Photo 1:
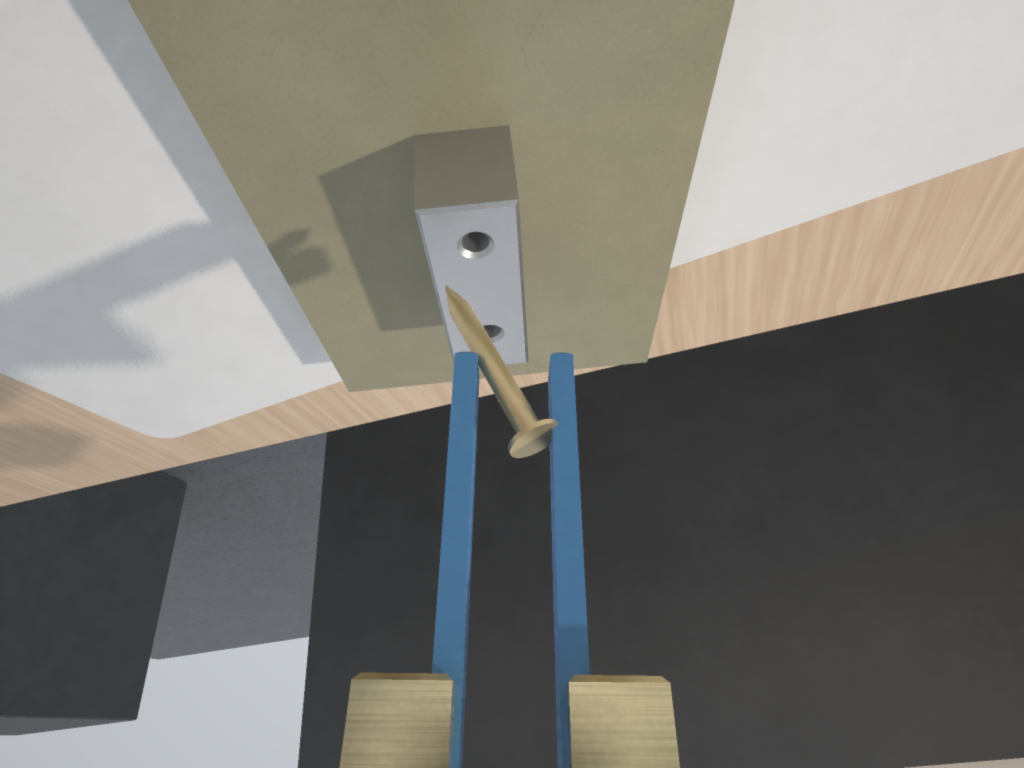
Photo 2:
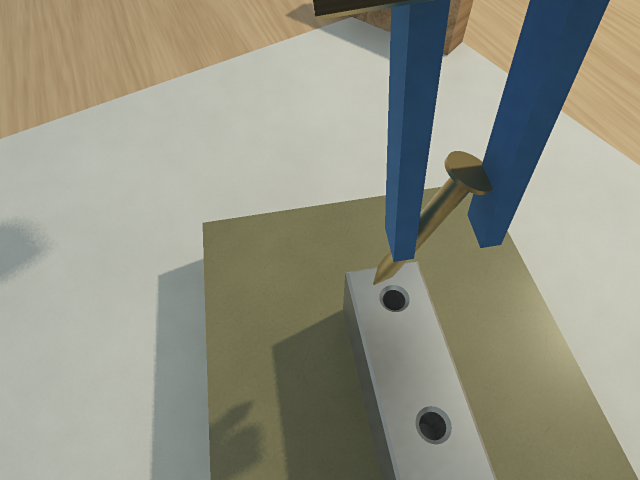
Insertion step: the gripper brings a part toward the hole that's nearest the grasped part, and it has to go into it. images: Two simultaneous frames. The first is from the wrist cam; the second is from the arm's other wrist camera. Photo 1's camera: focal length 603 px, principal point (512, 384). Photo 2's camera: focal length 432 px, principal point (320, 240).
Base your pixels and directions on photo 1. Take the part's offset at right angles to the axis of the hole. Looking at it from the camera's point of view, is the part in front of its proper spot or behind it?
behind

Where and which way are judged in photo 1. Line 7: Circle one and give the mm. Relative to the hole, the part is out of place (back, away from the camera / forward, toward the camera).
Back, away from the camera, 0.9 mm

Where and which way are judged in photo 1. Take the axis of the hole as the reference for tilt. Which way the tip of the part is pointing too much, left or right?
It points too much to the left.

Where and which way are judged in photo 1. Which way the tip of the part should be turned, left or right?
It should be turned to the right.

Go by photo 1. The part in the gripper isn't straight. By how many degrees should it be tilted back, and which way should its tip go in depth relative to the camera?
2°, tip toward the camera

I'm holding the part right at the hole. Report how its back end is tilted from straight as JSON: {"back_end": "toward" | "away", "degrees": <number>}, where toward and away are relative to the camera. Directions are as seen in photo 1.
{"back_end": "toward", "degrees": 2}

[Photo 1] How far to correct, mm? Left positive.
-7.2 mm

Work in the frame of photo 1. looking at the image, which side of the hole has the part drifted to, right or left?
left

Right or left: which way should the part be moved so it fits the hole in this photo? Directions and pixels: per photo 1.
right
